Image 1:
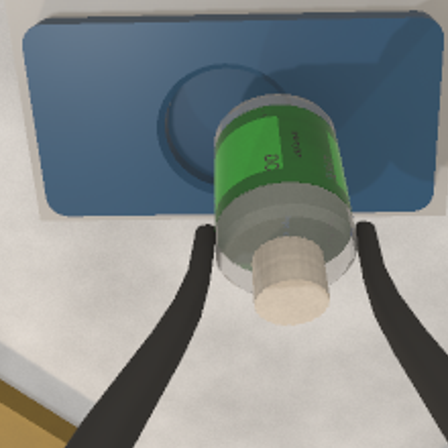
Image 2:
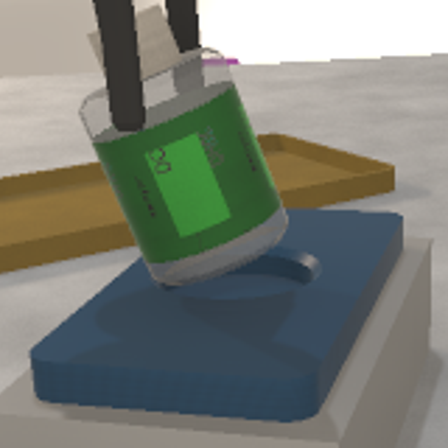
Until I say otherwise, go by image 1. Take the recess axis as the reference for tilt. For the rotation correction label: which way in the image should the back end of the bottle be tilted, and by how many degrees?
Left, 6.7°

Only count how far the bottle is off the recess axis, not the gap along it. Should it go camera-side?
No.

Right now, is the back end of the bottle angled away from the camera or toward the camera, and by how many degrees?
Away from the camera, 18.3 degrees

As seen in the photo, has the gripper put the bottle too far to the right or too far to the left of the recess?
It has put it too far to the right.

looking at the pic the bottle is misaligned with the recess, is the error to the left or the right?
to the right

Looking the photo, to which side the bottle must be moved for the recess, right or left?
Left
